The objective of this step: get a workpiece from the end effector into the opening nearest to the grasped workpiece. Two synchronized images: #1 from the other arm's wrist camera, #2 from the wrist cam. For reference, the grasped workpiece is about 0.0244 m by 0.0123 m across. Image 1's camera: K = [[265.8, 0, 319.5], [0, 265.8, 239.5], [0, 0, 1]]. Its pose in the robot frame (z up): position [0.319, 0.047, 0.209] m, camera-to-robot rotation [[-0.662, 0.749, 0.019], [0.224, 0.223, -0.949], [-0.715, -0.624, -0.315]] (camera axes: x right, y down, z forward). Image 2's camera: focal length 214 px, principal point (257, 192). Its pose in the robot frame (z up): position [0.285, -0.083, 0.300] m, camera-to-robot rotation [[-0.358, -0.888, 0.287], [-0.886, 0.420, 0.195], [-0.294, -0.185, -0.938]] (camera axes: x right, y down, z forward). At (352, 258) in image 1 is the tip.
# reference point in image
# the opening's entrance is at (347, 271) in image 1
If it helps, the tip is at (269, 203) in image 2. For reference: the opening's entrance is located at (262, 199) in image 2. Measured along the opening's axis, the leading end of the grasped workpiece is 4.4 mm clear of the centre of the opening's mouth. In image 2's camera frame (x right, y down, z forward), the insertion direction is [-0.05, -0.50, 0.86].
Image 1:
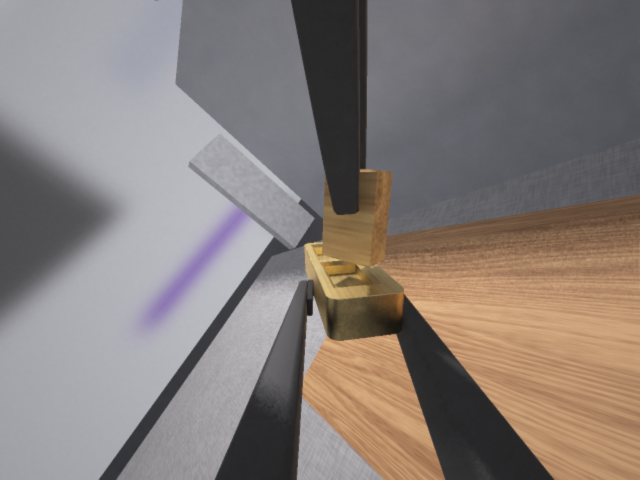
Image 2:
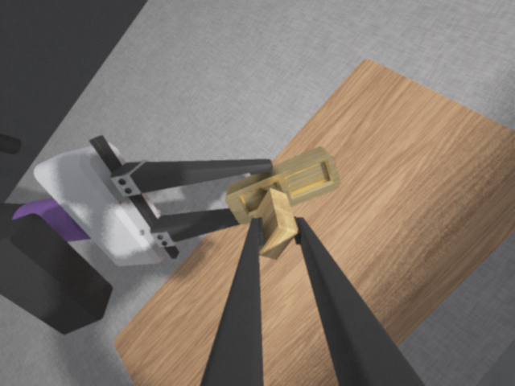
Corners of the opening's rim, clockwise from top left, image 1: (323, 263), (355, 260), (376, 282), (336, 285)
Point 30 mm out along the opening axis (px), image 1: (347, 201)
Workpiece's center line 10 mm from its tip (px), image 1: (353, 236)
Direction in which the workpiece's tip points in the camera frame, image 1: [-0.04, 0.97, 0.22]
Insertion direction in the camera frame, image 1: [0.03, 0.97, 0.24]
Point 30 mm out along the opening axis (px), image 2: (265, 226)
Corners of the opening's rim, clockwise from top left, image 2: (239, 197), (276, 182), (284, 200), (249, 214)
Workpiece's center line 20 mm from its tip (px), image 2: (273, 223)
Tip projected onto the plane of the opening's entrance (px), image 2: (268, 200)
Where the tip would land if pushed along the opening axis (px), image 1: (352, 268)
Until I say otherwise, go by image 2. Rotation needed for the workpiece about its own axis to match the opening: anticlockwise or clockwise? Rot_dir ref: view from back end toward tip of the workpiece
Clockwise
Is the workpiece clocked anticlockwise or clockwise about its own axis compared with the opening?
Anticlockwise
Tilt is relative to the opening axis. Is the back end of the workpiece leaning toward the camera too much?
No
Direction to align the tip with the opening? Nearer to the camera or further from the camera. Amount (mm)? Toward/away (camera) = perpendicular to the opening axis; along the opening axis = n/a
2.1 mm nearer
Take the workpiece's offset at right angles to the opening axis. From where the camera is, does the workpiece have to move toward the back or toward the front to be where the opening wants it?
front
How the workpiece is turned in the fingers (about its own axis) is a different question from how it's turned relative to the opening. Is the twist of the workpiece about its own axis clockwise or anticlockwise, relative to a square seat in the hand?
Clockwise
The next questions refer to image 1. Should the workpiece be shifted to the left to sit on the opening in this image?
Yes
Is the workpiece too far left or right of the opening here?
right
